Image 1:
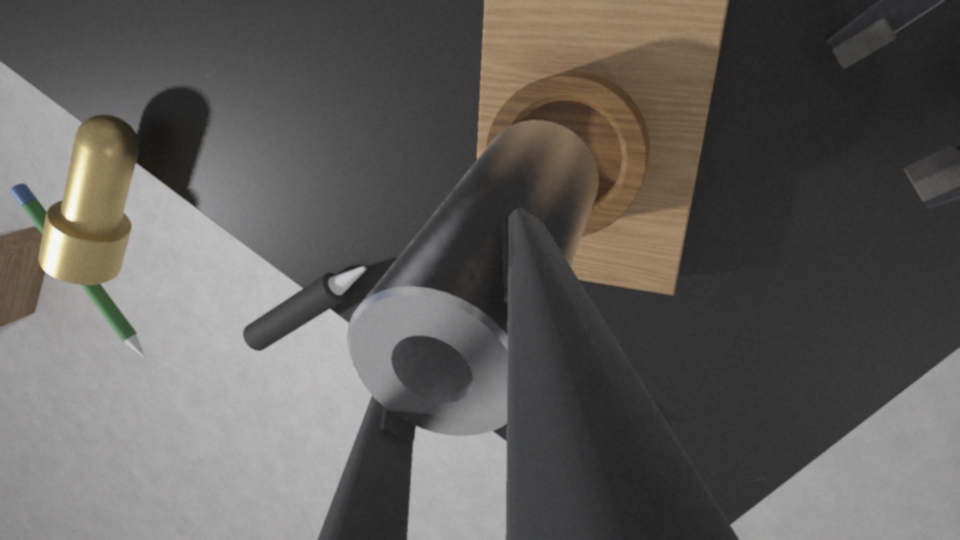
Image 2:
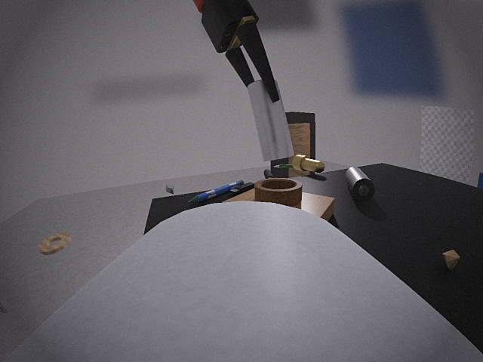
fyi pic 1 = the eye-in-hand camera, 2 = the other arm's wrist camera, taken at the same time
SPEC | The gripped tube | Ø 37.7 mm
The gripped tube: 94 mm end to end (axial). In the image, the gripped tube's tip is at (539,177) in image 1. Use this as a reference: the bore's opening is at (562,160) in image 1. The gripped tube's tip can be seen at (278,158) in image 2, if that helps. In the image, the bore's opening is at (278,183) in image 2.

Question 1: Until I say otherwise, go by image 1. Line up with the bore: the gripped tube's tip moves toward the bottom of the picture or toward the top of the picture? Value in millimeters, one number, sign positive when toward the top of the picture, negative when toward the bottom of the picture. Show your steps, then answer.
Leading end at (539,177), bore at (562,160)
Gap along the axis ≈ 31.2 mm
Pushed straight in, it lands at (557,160)
Its miss has a component of 0.1 px toward the top of the picture
Scale that way ≈ 2.75 px/mm
Offset = 0.1 / 2.75 = 0.0 mm
=> 0.0
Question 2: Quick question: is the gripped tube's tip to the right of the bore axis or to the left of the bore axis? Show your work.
Leading end at (539,177), bore at (562,160)
Gap along the axis ≈ 31.2 mm
Pushed straight in, it lands at (557,160)
Its miss has a component of 4.5 px to the left
Scale that way ≈ 2.73 px/mm
Offset = 4.5 / 2.73 = 1.6 mm
=> left
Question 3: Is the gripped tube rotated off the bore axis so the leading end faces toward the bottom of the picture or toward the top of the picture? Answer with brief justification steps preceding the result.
Leading end at (539,177)
50 mm back along its center line: (494,257)
If it were straight, that would be at (494,220)
The difference has a component of 38.6 px toward the bottom of the picture
At about 3.82 px/mm, that's 38.6 / 3.82 = 10.1 mm
Its tail end leans asin(10.1 / 50) = 12° that way, so its leading end points toward the top of the picture
=> up
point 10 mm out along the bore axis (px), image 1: (557,165)
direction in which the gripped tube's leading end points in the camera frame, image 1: [0.30, -0.52, 0.80]
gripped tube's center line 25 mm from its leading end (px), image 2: (274,137)
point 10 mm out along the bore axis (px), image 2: (278,175)
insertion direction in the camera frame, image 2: [0.05, 0.96, 0.26]
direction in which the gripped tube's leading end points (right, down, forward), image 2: [0.21, 0.97, 0.13]
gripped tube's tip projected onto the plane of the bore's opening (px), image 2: (279,183)
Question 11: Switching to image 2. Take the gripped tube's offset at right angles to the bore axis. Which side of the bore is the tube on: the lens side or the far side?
the far side
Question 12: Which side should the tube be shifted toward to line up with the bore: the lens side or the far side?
the lens side
